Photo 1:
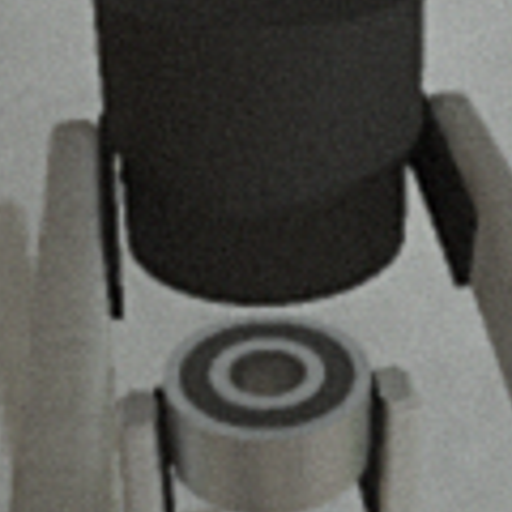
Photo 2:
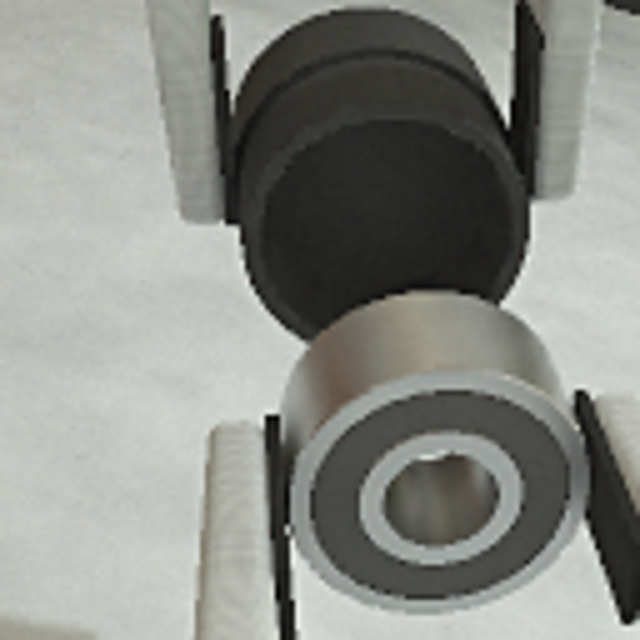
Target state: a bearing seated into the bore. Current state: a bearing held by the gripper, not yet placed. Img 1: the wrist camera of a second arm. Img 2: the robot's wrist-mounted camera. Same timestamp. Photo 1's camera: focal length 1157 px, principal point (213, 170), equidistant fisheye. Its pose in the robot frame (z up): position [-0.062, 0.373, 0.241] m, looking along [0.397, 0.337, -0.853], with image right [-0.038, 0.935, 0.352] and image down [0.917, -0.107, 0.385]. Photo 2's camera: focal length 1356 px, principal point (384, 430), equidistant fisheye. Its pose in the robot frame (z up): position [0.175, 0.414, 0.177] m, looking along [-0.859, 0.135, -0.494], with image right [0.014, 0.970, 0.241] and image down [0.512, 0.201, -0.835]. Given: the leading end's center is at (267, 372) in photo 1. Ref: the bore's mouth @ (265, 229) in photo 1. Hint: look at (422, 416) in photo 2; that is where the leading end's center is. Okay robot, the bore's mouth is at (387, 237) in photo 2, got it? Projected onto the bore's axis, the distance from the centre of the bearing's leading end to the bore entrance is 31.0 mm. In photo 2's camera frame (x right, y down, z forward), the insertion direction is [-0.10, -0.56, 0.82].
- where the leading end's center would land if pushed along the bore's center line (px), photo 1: (262, 201)
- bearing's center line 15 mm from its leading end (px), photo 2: (439, 494)
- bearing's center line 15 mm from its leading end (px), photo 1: (268, 443)
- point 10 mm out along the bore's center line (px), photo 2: (396, 272)
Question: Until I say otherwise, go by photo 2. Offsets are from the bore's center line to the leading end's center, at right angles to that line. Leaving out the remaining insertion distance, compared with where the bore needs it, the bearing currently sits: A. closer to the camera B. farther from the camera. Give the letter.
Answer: B
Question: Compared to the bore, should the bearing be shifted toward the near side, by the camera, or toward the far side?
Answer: Toward the near side, 7.9 mm.
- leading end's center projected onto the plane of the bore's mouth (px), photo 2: (393, 289)
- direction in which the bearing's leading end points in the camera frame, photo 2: [-0.10, -0.56, 0.82]
